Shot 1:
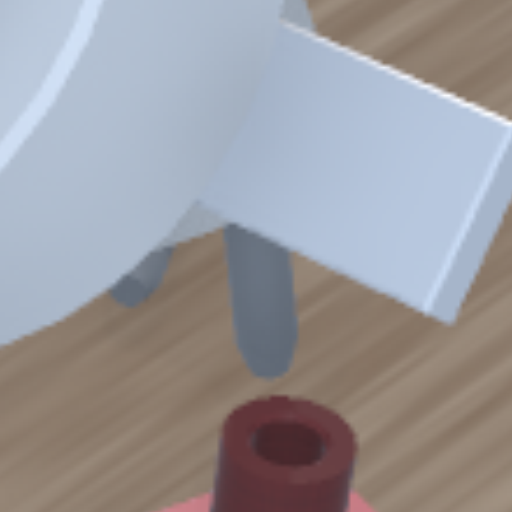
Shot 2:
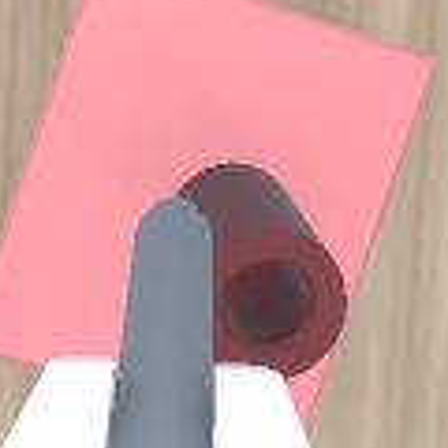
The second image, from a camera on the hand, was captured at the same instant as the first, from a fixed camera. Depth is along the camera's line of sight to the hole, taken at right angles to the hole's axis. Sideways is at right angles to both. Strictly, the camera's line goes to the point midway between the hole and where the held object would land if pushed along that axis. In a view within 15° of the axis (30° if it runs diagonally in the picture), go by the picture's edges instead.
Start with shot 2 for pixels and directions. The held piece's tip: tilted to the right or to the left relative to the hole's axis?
right

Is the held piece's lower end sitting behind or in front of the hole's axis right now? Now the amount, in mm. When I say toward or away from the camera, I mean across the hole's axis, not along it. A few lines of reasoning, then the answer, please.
Shot 2: tip at (174, 219), hole at (268, 305)
Shot 1: tip at (269, 364), hole at (289, 439)
Let g be the gap along the axis, d the offset away from shot 2's camera, and s the offset to the right in shot 2
s ≈ -5.0 mm
In shot 2 it looks -10.7 mm out along the axis: 0.33 g + 0.94 d + 0.05 s = -10.7
In shot 1 it looks 8.0 mm out along the axis: 0.78 g - 0.62 d - 0.09 s = 8.0
Solving: g = 0.7 mm, d = -11.3 mm
=> in front, 11.3 mm

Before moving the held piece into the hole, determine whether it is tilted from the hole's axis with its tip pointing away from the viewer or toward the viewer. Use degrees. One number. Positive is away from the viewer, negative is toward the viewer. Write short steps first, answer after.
Tip at (174, 219)
30 mm back along its center line: (164, 389)
If it were straight, that would be at (208, 321)
The difference has a component of 47.6 px away from the viewer
At about 13.28 px/mm, that's 47.6 / 13.28 = 3.6 mm
Its rear end leans asin(3.6 / 30) = 7° that way, so its tip points toward the viewer
=> -7
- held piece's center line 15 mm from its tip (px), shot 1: (259, 264)
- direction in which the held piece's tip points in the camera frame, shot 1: [0.14, 0.72, 0.68]
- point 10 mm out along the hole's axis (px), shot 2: (284, 339)
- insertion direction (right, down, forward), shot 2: [-0.13, -0.10, 0.99]
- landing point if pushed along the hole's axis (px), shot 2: (174, 218)
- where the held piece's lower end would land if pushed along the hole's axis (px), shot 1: (269, 368)

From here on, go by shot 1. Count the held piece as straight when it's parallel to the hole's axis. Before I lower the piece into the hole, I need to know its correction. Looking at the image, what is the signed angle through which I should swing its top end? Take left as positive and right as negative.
-10°

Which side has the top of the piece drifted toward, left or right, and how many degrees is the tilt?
Left, 10°

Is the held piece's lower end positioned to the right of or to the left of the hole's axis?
left

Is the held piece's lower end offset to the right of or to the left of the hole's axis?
left
